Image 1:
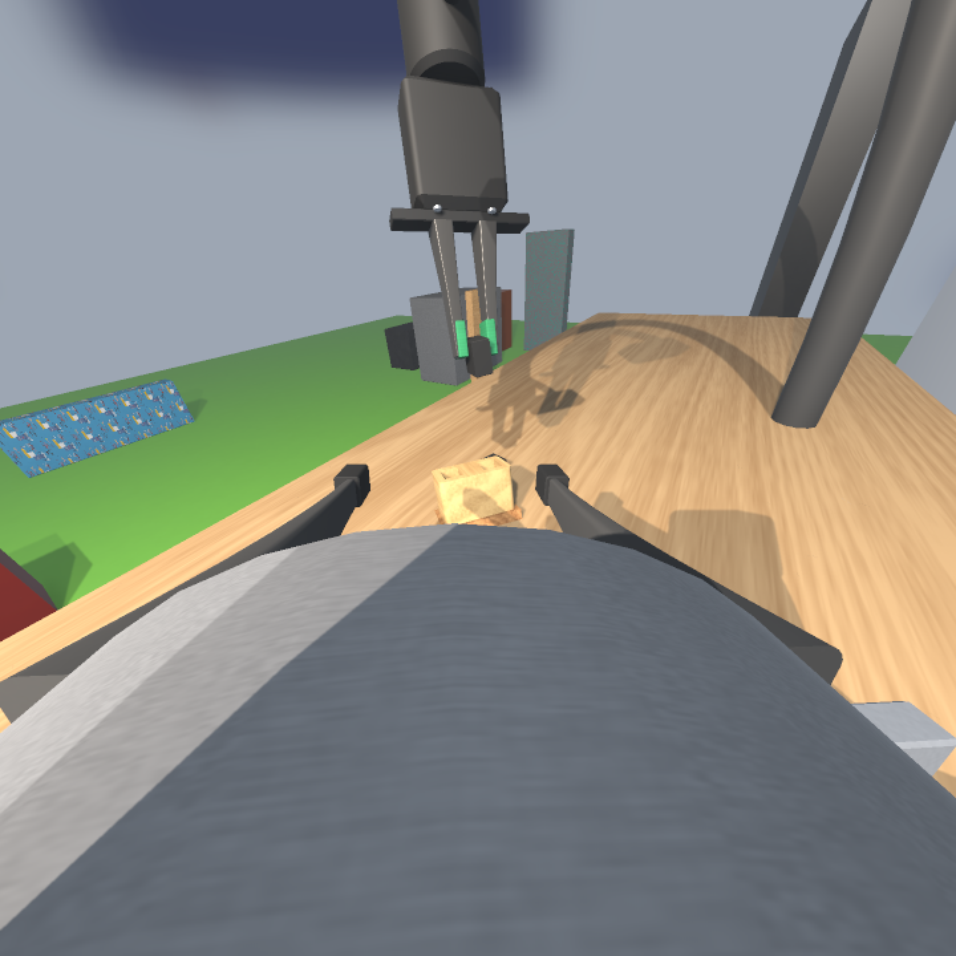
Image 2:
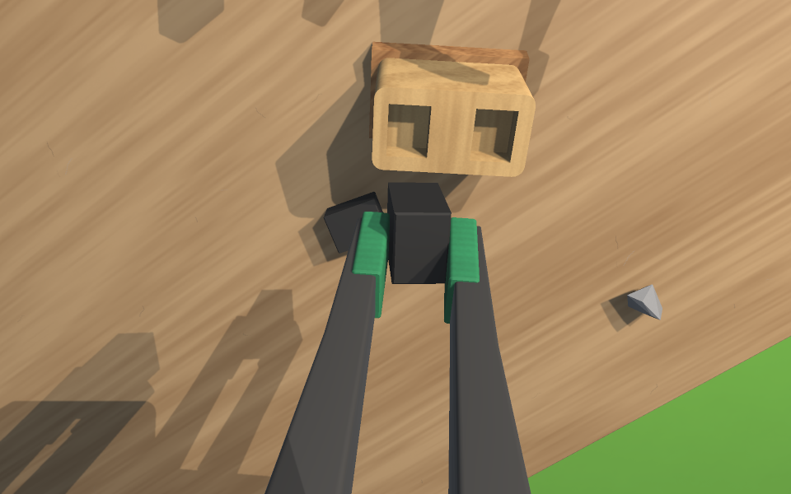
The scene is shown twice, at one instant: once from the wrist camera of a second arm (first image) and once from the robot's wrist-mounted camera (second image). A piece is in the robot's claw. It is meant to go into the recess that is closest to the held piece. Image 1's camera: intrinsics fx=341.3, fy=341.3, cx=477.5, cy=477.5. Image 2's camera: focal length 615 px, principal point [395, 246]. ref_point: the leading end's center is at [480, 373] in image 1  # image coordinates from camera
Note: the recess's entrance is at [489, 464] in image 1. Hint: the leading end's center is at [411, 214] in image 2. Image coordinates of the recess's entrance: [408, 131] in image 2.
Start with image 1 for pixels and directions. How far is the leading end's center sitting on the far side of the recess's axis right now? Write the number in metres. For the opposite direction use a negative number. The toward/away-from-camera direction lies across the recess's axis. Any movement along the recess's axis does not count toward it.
-0.0050
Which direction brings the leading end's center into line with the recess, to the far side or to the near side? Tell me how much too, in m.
far side, 0.0050 m
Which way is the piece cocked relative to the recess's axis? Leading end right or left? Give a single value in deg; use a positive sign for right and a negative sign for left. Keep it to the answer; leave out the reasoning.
1
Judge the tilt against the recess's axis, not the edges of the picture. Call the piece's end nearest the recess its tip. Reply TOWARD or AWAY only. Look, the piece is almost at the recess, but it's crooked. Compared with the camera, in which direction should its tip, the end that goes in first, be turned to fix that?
TOWARD
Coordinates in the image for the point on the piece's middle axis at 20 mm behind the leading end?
[475, 343]
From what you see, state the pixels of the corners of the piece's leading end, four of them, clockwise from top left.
[468, 372], [483, 368], [492, 373], [476, 377]
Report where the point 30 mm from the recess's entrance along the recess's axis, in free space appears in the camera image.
[484, 426]
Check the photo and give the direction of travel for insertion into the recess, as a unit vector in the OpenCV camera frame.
[0.13, 0.92, 0.37]
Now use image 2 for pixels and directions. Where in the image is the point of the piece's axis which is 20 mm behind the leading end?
[419, 244]
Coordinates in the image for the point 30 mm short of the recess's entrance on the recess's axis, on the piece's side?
[408, 168]
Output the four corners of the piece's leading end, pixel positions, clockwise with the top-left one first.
[389, 183], [435, 183], [432, 244], [387, 244]
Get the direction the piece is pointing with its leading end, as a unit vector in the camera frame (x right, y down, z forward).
[-0.07, -0.40, 0.92]
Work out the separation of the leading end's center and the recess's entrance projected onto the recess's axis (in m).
0.0688 m
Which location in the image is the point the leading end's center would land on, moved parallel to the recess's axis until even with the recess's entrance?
[409, 117]
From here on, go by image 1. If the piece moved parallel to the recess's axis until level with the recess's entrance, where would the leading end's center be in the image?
[491, 465]
